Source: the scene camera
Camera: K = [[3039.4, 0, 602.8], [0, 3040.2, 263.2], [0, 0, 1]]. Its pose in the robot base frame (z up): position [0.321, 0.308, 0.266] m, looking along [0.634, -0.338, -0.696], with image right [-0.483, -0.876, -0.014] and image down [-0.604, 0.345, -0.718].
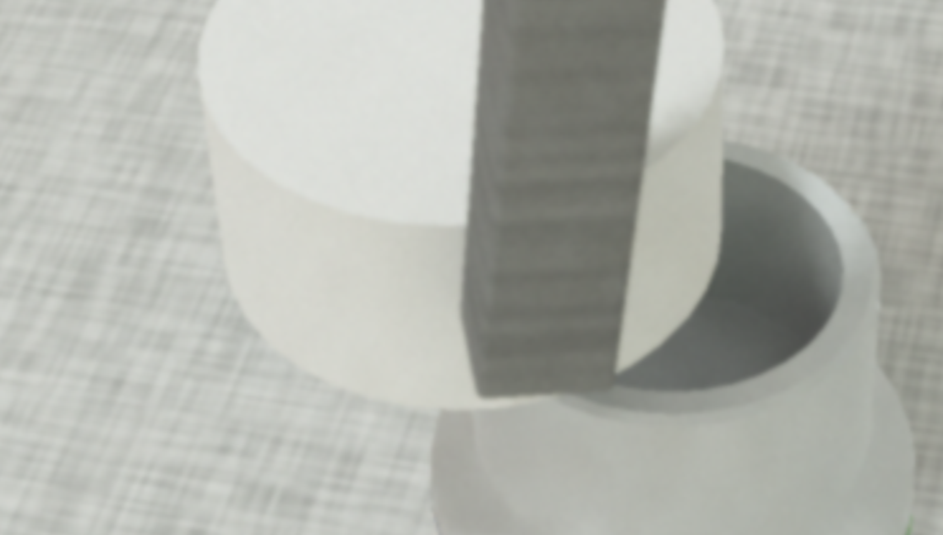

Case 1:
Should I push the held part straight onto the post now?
Not yet. Move the held part 15 mm right and 1 mm away from the camera. Then push it straight on.

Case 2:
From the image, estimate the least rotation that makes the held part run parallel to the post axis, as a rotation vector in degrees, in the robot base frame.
[0, 0, 0]

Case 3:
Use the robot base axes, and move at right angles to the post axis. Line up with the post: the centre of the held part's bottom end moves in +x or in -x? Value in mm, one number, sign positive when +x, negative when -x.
-6

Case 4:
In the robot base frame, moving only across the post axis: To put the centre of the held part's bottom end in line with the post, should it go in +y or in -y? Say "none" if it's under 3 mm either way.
-y

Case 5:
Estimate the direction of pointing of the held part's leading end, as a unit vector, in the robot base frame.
[0.00, 0.00, -1.00]

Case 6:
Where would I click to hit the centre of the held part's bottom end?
[472, 231]

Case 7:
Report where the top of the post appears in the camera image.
[672, 267]

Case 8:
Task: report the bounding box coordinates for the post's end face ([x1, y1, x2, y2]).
[473, 136, 872, 412]

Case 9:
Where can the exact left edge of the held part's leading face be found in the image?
[224, 238]

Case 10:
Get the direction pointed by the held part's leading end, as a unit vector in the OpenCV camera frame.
[0.01, 0.72, 0.70]

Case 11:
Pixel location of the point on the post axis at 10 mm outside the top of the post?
[672, 171]

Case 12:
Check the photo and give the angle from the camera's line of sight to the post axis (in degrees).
46°

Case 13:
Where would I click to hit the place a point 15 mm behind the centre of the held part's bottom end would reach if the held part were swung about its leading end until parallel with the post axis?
[463, 78]

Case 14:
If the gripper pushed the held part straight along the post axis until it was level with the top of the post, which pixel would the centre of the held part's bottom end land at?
[475, 285]

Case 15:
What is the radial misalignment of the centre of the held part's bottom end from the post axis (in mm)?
15 mm
